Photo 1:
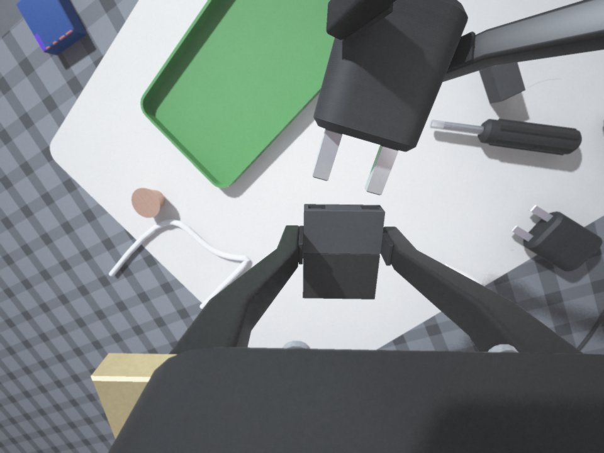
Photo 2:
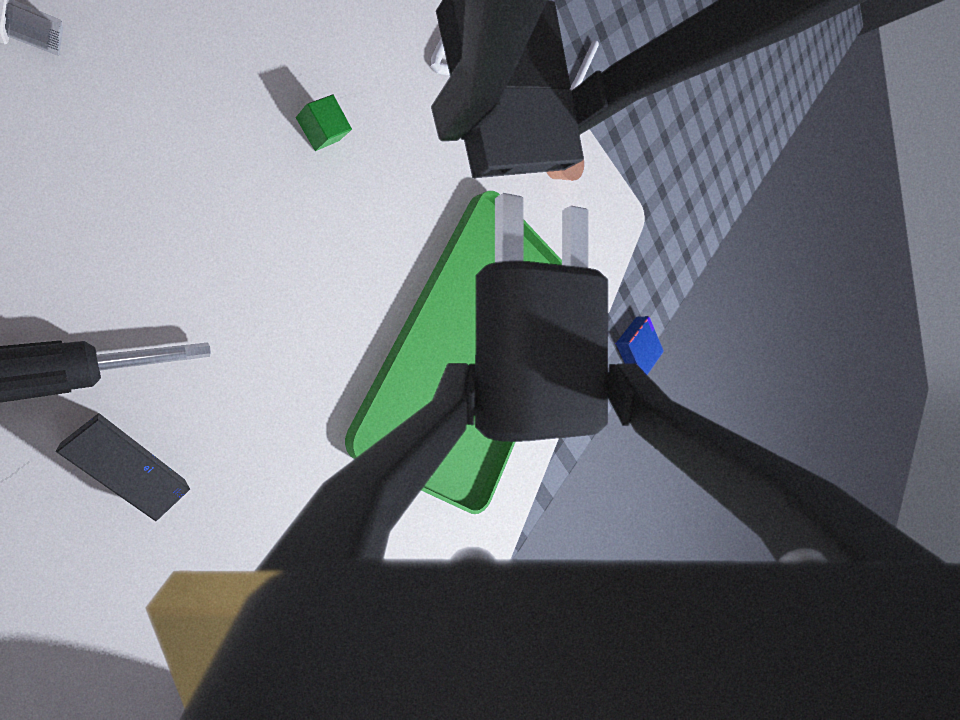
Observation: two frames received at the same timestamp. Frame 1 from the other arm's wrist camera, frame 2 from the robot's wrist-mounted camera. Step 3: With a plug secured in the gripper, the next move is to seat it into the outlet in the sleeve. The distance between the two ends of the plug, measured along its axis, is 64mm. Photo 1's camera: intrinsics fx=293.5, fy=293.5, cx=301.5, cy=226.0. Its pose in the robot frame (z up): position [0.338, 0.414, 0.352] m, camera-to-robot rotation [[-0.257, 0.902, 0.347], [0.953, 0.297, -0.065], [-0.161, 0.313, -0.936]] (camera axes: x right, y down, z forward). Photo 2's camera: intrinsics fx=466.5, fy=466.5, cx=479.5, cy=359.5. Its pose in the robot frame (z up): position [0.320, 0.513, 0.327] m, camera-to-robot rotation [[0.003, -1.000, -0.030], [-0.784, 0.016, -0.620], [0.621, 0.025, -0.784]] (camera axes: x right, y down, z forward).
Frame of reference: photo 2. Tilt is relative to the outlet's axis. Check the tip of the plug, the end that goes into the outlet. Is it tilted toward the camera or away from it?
Away from it
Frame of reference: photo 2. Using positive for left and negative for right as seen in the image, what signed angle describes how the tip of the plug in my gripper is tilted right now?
-11°
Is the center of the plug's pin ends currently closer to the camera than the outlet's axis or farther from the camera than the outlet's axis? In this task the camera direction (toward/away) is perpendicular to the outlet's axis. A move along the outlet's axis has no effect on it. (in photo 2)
Closer
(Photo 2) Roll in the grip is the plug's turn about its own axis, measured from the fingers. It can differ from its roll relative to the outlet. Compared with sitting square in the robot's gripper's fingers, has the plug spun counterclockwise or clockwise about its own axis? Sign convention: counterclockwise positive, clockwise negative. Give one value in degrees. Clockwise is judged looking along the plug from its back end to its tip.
-28
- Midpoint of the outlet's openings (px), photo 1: (343, 207)
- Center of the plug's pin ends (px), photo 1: (346, 185)
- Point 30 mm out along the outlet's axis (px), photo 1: (348, 131)
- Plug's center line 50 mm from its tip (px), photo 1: (394, 44)
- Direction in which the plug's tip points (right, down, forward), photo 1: [-0.27, 0.89, 0.36]
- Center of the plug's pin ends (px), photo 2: (543, 202)
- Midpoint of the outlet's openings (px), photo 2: (530, 169)
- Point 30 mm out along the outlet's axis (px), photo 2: (551, 276)
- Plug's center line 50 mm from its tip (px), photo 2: (542, 384)
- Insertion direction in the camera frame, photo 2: [-0.22, -0.97, -0.14]
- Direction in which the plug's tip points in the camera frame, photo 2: [0.00, -1.00, -0.01]
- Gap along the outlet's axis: 10 mm
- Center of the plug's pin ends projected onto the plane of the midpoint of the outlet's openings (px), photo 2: (536, 165)
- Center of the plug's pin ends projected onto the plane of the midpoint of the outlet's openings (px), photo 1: (344, 209)
